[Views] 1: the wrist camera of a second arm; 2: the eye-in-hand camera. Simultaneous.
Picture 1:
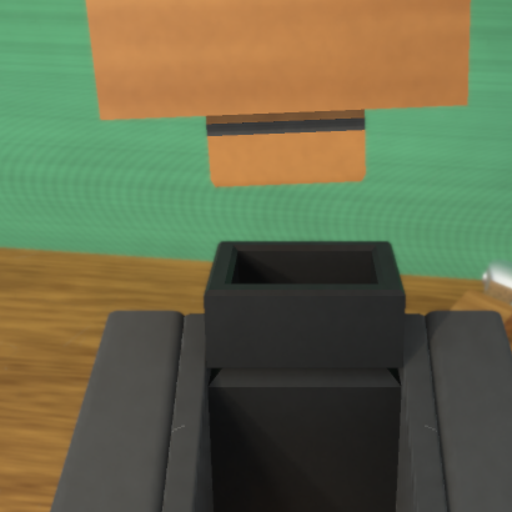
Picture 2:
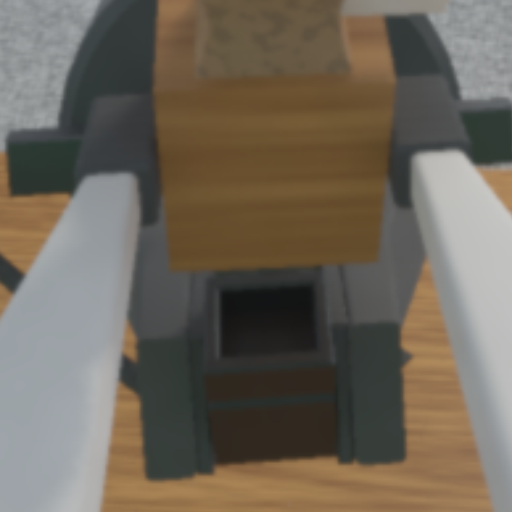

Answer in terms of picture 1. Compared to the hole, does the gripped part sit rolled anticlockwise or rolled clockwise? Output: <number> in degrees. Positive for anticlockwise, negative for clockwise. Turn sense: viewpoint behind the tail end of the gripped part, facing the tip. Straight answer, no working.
0

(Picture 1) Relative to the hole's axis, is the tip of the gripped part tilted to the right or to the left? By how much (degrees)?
2 degrees right

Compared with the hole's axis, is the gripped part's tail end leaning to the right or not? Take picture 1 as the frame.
No

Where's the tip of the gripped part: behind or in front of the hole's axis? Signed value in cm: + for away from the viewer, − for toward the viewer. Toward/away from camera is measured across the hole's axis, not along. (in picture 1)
-0.47

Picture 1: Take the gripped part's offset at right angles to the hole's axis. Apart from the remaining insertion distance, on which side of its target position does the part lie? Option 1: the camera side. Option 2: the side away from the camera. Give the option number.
1

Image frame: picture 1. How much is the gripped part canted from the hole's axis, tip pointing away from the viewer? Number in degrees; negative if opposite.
-1

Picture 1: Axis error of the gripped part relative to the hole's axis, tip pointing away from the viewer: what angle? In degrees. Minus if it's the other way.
-1

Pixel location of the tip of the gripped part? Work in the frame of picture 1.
[289, 172]

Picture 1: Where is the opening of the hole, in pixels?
[304, 263]

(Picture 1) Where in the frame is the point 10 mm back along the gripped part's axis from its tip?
[282, 34]

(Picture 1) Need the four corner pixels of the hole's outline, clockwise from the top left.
[237, 246], [371, 246], [379, 282], [230, 282]

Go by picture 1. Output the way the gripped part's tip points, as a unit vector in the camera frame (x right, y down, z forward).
[0.04, 0.93, 0.36]

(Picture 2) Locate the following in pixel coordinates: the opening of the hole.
[266, 318]

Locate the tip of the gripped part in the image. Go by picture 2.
[271, 238]

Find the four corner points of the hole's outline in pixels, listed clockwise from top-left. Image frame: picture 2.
[219, 289], [311, 282], [317, 348], [219, 355]

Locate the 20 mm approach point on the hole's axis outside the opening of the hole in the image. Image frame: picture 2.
[259, 217]

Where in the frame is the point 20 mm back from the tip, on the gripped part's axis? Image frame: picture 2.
[271, 133]

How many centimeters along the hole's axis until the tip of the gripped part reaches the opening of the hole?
0.90 cm

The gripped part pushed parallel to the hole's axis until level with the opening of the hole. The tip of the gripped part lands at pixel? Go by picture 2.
[274, 282]

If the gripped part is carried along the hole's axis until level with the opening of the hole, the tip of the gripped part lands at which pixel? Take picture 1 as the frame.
[290, 284]

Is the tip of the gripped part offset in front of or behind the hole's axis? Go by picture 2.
Behind

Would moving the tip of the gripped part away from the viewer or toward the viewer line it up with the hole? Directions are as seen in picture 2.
Toward
